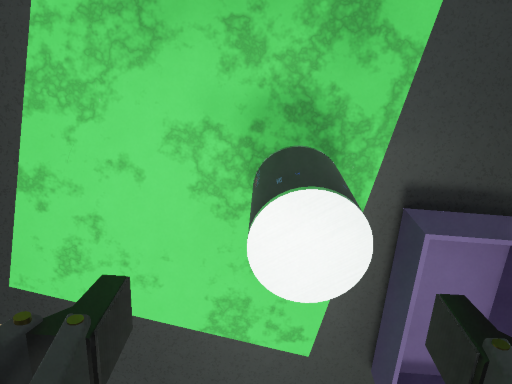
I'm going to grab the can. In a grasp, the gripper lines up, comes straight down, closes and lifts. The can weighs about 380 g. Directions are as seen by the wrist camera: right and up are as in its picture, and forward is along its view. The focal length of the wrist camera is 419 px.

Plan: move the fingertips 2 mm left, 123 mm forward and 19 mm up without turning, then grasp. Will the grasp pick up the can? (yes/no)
no

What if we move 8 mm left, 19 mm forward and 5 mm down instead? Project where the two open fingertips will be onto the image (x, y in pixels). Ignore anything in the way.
(126, 303) and (391, 318)

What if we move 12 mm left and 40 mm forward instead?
(130, 279) and (365, 292)

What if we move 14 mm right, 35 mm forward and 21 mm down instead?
(186, 328) and (427, 342)
